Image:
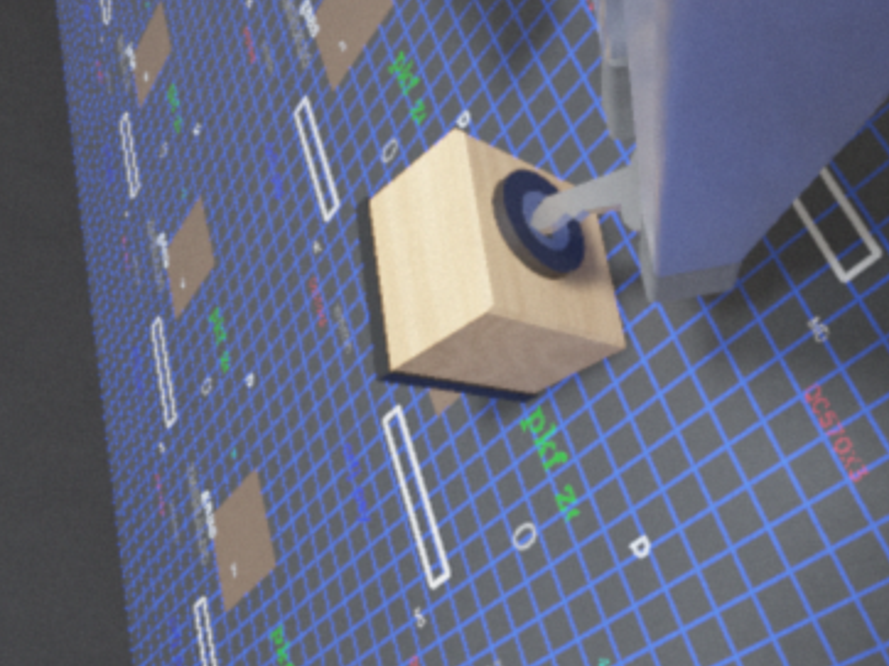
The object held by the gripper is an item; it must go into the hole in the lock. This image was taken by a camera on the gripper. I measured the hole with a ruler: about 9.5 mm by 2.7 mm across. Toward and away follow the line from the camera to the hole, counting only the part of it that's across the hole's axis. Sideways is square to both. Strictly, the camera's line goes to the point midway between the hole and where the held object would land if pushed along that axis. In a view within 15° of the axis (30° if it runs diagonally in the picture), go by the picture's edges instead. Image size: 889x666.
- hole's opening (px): (546, 220)
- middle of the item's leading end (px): (535, 221)
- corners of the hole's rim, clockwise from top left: (538, 201), (546, 204), (553, 240), (545, 236)
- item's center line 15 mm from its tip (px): (583, 204)
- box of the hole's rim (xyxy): [538, 201, 553, 240]
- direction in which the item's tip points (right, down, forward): [-0.73, 0.08, 0.67]
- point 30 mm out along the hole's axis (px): (646, 153)
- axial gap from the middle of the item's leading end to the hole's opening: 3.2 mm
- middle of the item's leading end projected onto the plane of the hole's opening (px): (525, 228)
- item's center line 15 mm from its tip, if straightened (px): (584, 187)

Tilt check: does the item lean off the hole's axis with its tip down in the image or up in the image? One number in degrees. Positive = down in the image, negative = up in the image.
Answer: -10

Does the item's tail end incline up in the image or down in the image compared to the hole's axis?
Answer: down

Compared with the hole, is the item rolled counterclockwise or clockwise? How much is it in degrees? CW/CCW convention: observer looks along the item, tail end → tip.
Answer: Hard to tell from this view: somewhere between 38 degrees clockwise and 10 degrees clockwise. I'd look again from closer, or from another side.

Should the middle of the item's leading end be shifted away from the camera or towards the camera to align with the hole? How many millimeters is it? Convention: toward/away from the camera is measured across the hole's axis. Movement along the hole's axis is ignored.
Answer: 9.0 mm away

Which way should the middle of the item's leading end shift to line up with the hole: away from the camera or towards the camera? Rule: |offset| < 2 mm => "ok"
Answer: away

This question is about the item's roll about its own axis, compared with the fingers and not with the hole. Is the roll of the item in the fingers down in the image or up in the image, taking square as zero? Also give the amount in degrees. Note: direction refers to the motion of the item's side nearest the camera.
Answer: Can't tell exactly from this view: somewhere between 23 degrees up and 5 degrees down. I'd look again from closer, or from another side.

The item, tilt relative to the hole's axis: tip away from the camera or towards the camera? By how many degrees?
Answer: 12 degrees away
